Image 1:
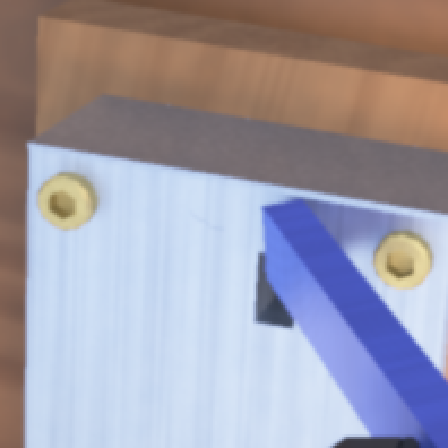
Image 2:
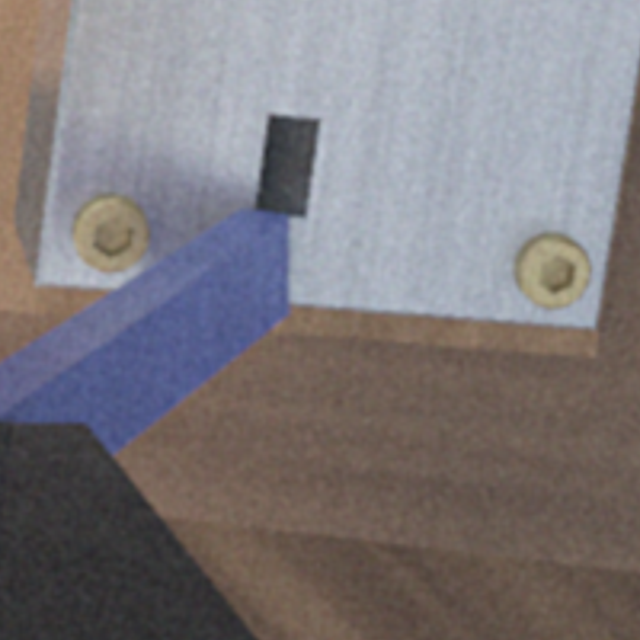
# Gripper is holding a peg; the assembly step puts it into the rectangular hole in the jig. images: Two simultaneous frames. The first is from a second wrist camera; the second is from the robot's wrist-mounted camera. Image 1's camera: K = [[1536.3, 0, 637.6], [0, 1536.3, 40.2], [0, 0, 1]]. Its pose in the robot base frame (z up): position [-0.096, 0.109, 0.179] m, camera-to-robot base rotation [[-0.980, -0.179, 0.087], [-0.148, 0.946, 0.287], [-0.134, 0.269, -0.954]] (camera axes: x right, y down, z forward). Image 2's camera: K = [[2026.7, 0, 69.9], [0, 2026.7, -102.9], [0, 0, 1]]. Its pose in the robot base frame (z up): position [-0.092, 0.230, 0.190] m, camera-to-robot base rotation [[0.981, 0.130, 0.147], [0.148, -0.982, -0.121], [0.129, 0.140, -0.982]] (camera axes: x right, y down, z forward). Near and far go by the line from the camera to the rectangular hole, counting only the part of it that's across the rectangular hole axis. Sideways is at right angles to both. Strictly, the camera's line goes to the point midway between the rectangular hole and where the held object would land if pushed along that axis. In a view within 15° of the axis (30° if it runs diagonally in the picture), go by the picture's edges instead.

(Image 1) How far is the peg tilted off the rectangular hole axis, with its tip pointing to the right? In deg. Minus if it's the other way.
-26
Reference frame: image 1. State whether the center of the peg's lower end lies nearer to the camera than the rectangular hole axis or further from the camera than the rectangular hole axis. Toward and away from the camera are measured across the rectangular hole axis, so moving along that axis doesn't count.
Nearer
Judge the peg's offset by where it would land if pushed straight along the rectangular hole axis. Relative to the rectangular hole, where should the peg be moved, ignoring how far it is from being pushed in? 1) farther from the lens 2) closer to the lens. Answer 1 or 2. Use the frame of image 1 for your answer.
1
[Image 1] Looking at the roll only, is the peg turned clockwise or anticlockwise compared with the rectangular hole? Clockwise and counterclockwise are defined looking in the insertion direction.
Anticlockwise
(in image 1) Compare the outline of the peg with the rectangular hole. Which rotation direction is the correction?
Clockwise
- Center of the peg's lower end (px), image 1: [284, 238]
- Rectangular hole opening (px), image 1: [275, 290]
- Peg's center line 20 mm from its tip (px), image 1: [338, 313]
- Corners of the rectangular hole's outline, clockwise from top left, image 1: [258, 251], [298, 258], [293, 329], [253, 322]
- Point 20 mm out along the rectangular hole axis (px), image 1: [203, 376]
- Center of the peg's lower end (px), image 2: [264, 261]
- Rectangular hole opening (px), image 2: [287, 166]
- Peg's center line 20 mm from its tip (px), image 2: [162, 335]
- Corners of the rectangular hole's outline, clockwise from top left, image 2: [267, 113], [321, 118], [306, 218], [253, 214]
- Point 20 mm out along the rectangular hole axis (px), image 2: [350, 239]
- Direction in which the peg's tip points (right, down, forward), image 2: [0.46, -0.11, 0.88]
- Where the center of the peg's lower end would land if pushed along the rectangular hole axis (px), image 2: [258, 252]
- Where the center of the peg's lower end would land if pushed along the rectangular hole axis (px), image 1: [292, 230]
